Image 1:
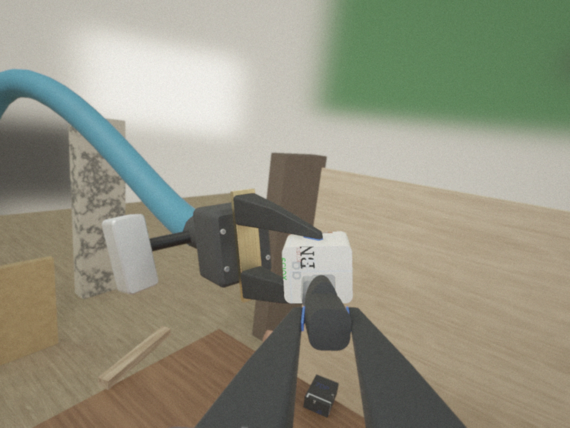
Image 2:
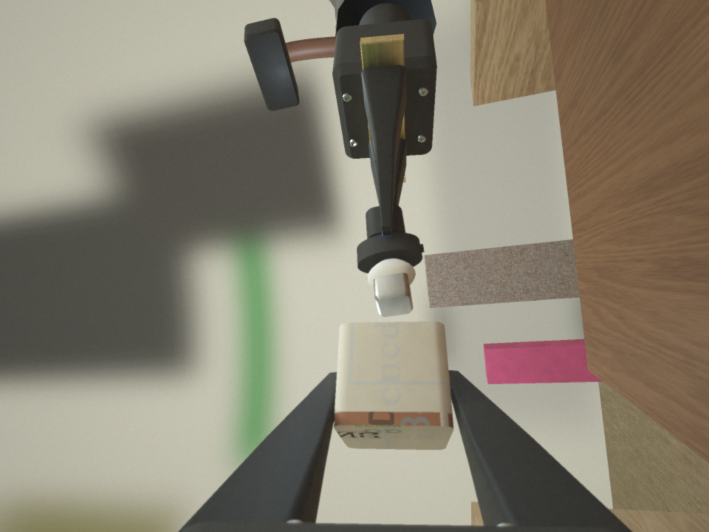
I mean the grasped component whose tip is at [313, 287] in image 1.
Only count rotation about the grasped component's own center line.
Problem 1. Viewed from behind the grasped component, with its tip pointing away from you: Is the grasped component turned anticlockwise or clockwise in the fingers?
clockwise

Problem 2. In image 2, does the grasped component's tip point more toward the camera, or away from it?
toward

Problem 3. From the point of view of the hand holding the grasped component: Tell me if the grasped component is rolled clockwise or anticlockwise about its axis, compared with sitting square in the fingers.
clockwise
